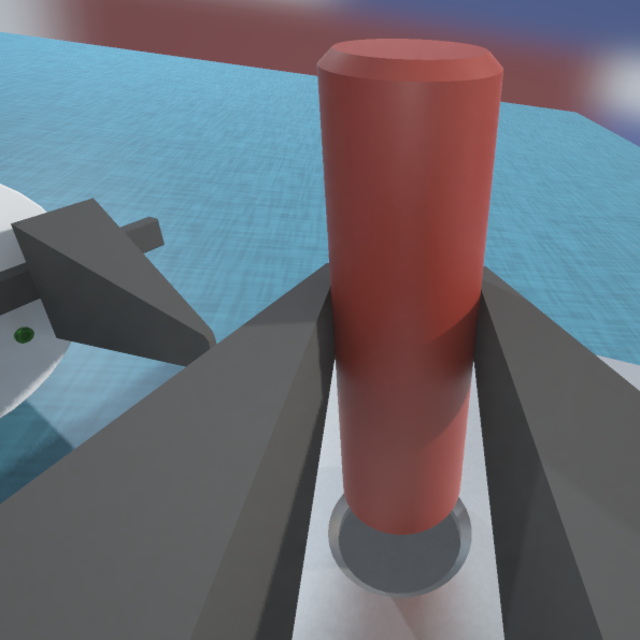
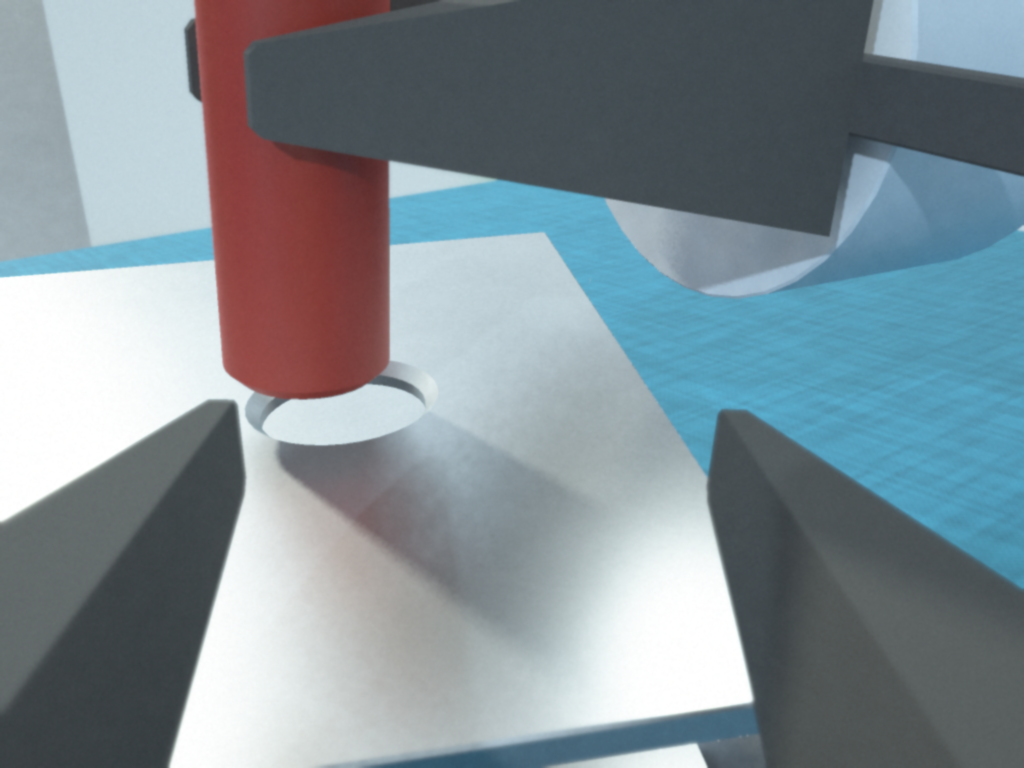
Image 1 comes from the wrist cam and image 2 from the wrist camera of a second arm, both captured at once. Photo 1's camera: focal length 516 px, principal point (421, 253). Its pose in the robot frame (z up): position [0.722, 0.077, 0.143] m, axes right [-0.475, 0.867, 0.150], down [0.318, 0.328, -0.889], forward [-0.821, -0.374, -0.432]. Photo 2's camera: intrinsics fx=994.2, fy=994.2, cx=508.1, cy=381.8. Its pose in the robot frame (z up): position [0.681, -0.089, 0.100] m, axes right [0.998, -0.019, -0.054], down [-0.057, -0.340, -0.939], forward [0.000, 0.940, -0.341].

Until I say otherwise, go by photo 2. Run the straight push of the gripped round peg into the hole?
Not yet. Swing the gripped round peg's rear end 5 deg to the left, pivoting on its leading end. Move the gripped round peg 4.5 mm to the right and 1.5 mm further from the camera. Then slide it straight in.
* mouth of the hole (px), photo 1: (400, 525)
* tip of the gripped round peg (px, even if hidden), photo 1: (402, 485)
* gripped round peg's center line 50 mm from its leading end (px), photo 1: (406, 279)
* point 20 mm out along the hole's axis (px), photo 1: (404, 450)
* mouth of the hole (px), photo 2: (342, 397)
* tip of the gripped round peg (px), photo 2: (307, 370)
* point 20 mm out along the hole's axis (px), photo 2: (327, 272)
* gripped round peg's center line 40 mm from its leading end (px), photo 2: (296, 89)
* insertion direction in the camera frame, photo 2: [0.04, 0.90, 0.43]
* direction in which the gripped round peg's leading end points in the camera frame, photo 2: [-0.05, 0.91, 0.41]
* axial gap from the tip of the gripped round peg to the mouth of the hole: 5.9 mm
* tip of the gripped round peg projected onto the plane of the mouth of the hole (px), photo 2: (312, 406)
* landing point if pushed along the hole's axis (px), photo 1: (400, 505)
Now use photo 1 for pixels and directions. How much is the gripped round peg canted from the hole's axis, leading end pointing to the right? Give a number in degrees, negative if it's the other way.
1
